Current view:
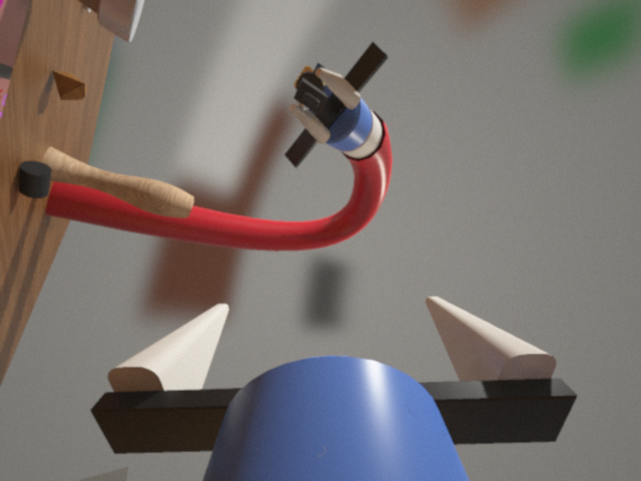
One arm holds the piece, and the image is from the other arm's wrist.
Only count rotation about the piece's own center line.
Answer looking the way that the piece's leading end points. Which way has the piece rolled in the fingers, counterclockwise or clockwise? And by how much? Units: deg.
Clockwise, 11°
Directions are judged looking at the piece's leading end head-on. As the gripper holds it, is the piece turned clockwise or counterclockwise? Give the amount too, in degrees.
Counterclockwise, 11°
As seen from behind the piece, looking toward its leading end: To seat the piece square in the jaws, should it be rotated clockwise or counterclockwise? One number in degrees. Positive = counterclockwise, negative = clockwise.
11
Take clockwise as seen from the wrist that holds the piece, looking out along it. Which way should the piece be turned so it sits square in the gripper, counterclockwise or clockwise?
Counterclockwise
